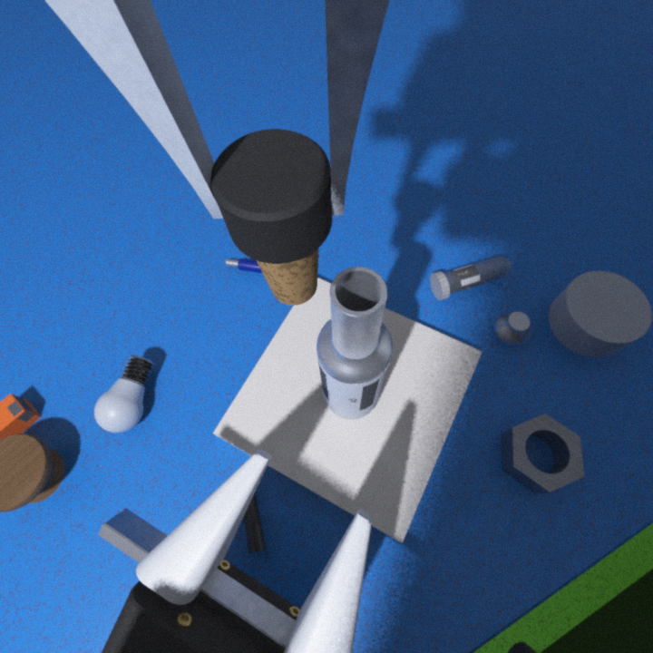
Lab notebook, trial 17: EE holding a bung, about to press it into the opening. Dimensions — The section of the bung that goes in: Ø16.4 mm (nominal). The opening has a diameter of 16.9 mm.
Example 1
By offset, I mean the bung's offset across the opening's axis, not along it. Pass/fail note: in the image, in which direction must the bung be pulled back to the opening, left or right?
Right
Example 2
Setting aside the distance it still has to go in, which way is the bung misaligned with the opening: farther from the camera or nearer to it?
Nearer
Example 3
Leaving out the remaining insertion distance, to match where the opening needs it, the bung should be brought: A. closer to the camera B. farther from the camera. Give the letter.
B
